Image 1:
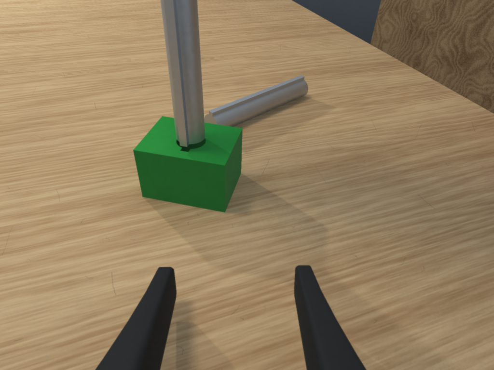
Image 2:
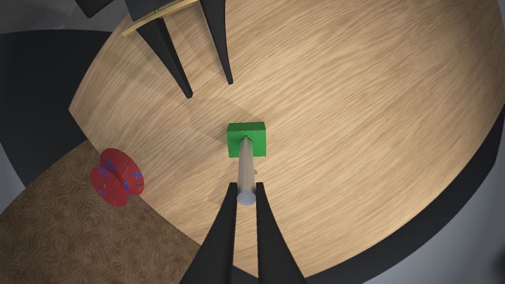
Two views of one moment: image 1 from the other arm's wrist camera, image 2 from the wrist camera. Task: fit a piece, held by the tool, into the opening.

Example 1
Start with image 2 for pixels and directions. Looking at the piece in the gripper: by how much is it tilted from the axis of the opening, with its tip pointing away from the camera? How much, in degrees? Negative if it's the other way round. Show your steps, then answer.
If it were straight, the piece would be seen about 25° from end-on
It's seen about 26° from end-on
Its back end leans 26 - 25 = 1° away from the camera, so its tip points toward the camera
Final answer: -1
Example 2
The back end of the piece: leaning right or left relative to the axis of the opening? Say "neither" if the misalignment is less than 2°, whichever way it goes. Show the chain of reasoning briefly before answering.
Tip at (245, 143)
50 mm back along its center line: (246, 168)
If it were straight, that would be at (245, 167)
The difference has a component of 0.9 px right
At about 1.09 px/mm, that's 0.9 / 1.09 = 0.8 mm
Its back end leans asin(0.8 / 50) = 1° that way, so its tip points left
Final answer: neither
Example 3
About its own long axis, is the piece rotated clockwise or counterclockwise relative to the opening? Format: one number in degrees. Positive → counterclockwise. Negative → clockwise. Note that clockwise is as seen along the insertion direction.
-1
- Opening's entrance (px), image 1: (191, 140)
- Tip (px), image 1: (190, 136)
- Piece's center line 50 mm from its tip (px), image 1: (181, 30)
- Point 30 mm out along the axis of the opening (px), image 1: (186, 83)
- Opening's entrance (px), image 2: (246, 143)
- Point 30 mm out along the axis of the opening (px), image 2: (245, 155)
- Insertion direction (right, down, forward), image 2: [-0.02, -0.42, 0.91]
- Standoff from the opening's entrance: 2.5 mm
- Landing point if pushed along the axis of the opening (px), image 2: (245, 143)
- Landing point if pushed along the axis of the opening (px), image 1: (191, 140)
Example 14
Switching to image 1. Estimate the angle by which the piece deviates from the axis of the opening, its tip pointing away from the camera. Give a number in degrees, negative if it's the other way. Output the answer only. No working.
-1
